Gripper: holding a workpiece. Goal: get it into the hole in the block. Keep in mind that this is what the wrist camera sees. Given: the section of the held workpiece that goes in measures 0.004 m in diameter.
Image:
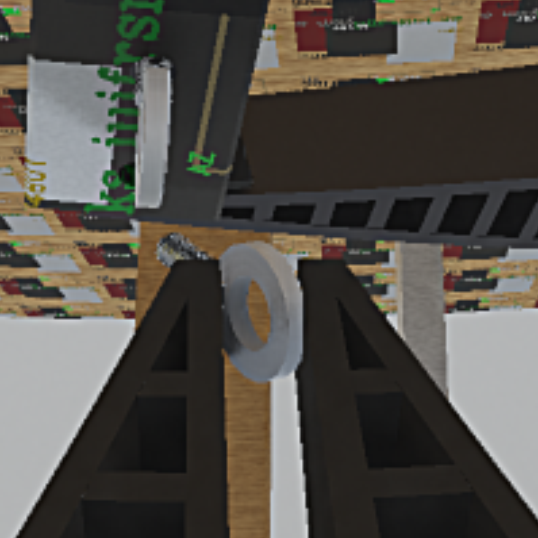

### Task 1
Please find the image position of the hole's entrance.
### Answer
(138, 175)
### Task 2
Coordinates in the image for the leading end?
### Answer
(170, 247)
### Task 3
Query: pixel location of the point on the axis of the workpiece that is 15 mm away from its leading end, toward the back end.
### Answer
(240, 298)
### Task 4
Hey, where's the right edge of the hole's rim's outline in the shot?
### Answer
(159, 175)
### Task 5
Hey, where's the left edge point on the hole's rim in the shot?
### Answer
(118, 174)
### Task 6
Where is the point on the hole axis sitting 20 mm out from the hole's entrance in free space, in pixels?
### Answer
(134, 319)
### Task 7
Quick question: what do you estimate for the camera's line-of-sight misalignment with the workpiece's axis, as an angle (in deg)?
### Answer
37
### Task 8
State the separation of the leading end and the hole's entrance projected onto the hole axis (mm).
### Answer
10
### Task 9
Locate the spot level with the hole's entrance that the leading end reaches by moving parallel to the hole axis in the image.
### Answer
(171, 175)
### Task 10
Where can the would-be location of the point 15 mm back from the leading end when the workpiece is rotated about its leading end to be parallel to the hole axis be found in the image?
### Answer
(169, 362)
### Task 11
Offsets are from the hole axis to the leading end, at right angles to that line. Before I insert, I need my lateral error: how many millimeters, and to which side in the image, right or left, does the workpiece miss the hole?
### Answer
4 mm, right
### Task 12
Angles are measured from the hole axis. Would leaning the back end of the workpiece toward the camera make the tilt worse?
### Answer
Yes
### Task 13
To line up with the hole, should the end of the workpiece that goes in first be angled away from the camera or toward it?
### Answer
toward
